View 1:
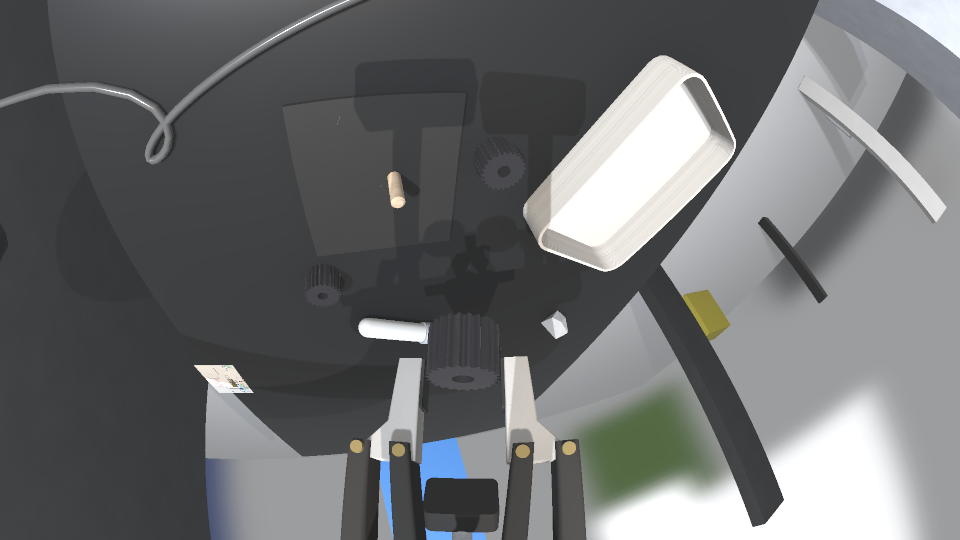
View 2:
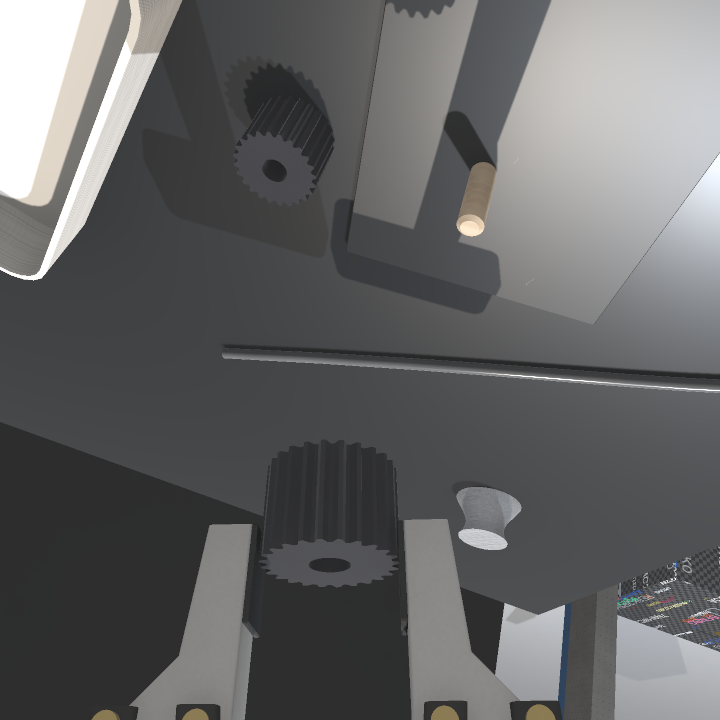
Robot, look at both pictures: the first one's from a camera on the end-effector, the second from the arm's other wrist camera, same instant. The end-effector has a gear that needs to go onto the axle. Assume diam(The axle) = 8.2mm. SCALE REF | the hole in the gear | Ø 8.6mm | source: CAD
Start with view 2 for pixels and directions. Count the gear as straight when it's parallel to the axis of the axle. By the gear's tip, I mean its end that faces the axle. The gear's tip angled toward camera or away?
away
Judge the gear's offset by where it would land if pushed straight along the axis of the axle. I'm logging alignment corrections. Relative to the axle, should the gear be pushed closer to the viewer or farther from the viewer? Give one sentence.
It should be pushed closer to the viewer.
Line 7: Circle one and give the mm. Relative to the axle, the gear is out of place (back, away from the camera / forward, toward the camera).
Back, away from the camera, 2 mm
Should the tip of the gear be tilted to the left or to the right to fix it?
The tip should be tilted to the right.
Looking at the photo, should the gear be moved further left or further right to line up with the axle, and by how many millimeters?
Further right, 16 mm
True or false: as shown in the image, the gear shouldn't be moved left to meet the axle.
True
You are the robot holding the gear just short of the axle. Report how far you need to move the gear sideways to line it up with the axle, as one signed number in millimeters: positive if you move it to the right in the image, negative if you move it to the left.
+16 mm
